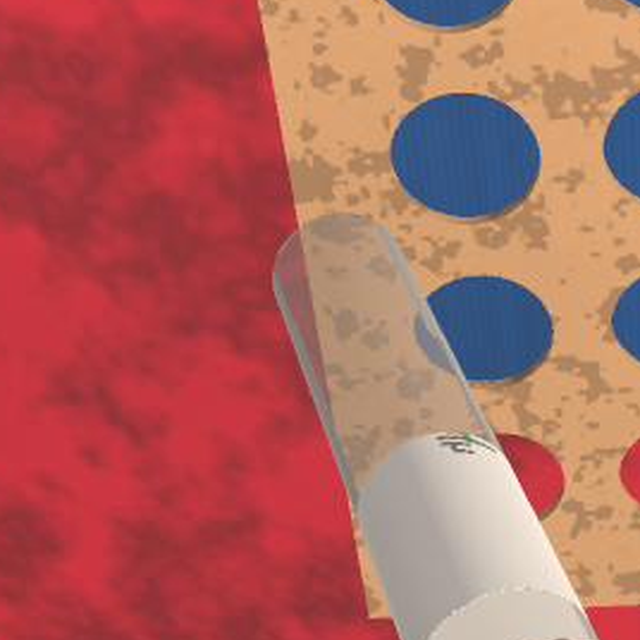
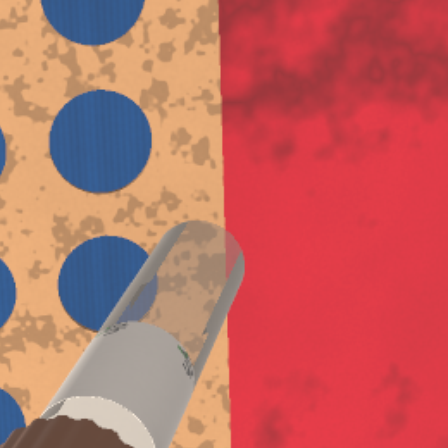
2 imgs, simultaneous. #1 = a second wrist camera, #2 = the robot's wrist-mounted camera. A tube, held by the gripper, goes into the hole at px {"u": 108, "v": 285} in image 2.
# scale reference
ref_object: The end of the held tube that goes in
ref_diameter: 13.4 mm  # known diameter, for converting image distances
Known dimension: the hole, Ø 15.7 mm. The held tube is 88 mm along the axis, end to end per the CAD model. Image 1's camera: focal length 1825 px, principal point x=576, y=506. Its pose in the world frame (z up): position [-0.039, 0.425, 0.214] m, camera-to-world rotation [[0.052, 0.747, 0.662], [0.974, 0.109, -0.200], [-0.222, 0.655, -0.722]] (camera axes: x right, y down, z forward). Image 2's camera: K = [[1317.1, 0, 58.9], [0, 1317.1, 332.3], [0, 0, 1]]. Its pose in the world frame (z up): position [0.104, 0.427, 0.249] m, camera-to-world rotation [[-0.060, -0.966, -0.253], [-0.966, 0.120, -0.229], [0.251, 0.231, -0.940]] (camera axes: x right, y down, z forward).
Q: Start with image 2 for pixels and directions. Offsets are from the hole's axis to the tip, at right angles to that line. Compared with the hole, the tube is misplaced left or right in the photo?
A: Right

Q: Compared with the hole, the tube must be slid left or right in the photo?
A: Left

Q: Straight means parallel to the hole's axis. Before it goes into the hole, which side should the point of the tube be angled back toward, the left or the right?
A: It should be angled back toward the left.

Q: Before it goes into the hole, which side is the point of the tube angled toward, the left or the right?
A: It's angled toward the right.

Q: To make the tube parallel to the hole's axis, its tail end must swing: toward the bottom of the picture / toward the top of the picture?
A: Up

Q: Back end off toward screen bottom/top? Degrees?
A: Toward screen bottom, 7°

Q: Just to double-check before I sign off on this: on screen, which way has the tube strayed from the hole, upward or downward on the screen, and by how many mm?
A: Upward, 5.9 mm
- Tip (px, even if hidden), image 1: x=336, y=270
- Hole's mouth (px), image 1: x=464, y=160
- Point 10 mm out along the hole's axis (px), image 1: x=462, y=212
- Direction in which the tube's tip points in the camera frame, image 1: [-0.30, -0.54, 0.79]
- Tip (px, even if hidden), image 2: x=200, y=262
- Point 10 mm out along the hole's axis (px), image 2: x=111, y=300
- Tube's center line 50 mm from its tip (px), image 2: x=124, y=398
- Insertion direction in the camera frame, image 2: [-0.01, -0.25, 0.97]
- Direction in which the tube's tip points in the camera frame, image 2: [0.26, -0.35, 0.90]
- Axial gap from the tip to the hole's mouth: 11.2 mm
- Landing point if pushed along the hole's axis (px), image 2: x=191, y=247
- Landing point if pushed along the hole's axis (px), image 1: x=345, y=209
